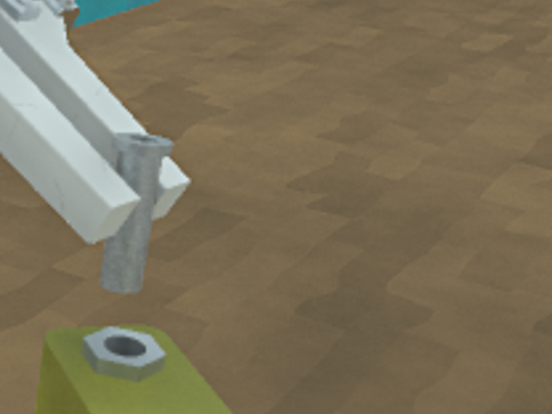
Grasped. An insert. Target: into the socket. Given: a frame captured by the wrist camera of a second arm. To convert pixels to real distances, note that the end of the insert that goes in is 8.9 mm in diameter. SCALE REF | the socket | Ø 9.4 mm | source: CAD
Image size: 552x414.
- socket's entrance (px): [124, 346]
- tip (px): [120, 286]
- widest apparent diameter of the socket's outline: 44 px
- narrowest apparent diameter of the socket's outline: 20 px
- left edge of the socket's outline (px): [103, 342]
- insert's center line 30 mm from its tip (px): [142, 141]
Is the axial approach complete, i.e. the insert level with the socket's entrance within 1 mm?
no
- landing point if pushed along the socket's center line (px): [111, 335]
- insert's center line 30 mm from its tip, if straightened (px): [145, 145]
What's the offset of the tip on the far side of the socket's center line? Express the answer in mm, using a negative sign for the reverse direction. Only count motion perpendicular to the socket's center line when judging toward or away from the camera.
3.8
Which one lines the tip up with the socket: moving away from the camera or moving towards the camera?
towards
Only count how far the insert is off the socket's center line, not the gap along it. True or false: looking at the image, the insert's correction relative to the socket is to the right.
True
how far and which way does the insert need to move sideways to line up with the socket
3.2 mm right
